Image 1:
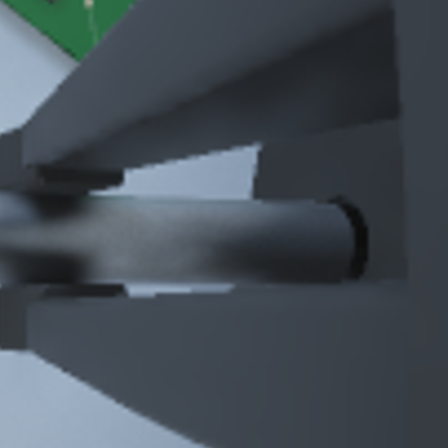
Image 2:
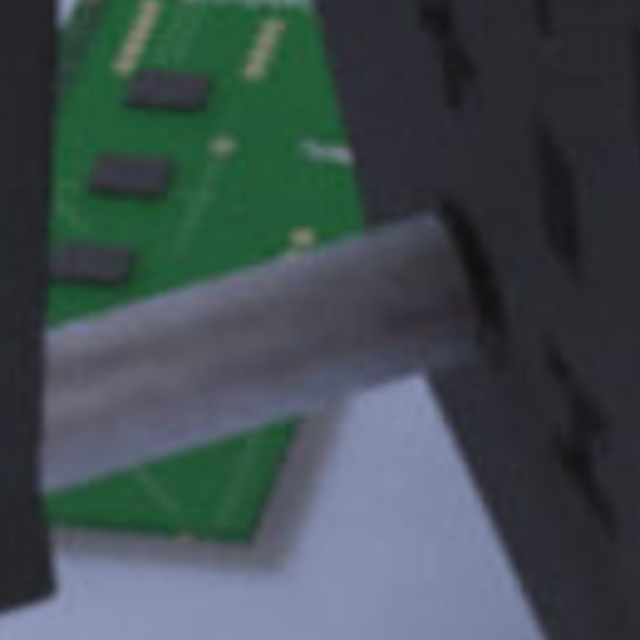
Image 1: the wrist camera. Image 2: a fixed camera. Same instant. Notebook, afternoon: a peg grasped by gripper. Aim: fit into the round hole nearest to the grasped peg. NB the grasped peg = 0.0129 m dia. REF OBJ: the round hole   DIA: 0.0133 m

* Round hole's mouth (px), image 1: [339, 244]
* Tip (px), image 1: [332, 244]
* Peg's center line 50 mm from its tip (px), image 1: [44, 239]
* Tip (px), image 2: [458, 284]
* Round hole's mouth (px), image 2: [472, 279]
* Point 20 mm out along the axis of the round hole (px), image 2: [254, 347]
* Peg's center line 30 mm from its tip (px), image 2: [128, 386]
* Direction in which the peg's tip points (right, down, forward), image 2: [0.91, -0.30, 0.30]
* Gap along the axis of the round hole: 1.3 mm
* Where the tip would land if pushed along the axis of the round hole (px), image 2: [472, 279]
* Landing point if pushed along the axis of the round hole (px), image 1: [339, 244]
